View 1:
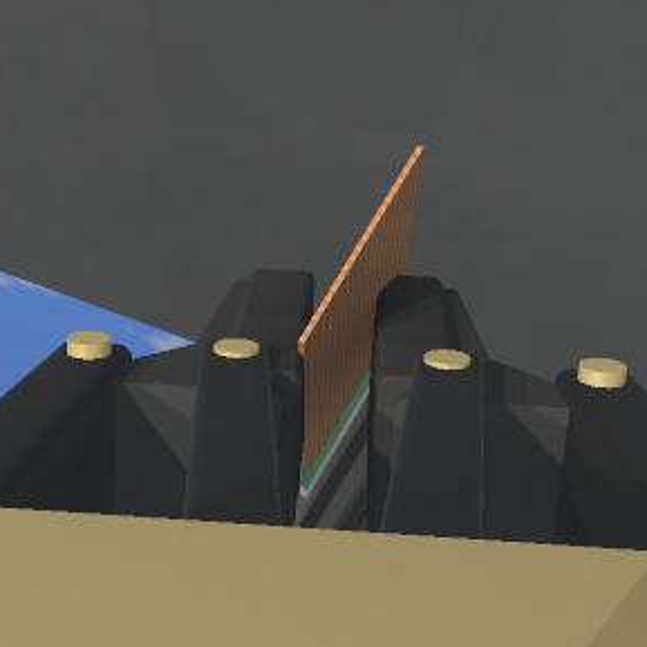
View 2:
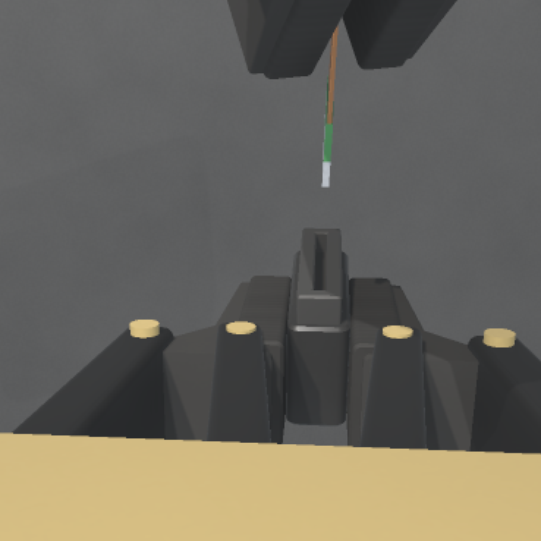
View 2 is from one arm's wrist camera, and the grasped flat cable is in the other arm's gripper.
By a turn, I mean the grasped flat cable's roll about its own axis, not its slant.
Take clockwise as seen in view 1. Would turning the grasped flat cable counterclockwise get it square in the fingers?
Yes

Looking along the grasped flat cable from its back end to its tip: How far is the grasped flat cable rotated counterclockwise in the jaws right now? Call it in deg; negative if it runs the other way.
-26

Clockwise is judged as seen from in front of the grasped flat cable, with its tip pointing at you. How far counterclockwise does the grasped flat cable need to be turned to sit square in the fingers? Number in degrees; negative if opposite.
-26
